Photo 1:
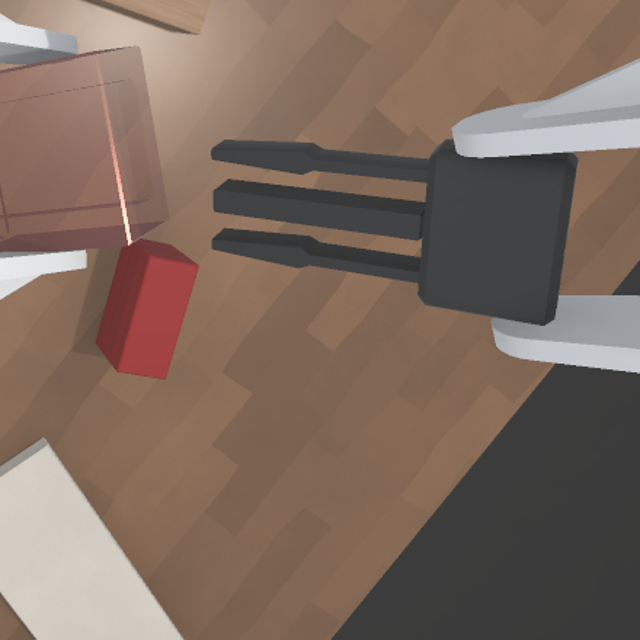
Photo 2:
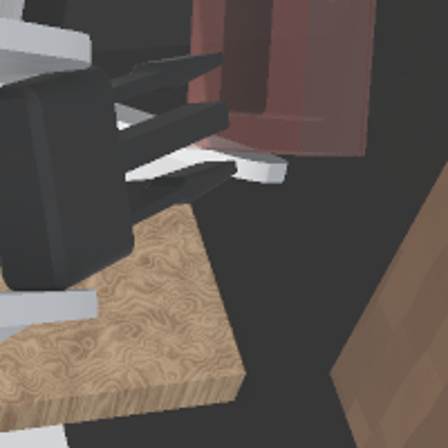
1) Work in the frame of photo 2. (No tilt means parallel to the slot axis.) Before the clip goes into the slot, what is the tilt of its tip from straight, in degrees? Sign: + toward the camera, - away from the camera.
+3°
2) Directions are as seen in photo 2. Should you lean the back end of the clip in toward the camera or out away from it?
toward
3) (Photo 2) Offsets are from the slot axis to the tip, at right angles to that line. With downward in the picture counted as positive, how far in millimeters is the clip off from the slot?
+9.4 mm
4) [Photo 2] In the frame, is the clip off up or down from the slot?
down
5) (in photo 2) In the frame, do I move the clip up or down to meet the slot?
up
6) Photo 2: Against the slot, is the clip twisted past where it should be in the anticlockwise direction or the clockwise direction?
anticlockwise
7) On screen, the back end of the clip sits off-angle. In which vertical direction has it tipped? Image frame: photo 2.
Down
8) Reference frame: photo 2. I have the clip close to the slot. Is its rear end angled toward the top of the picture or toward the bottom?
Bottom
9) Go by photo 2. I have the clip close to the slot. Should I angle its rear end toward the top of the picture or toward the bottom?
Top
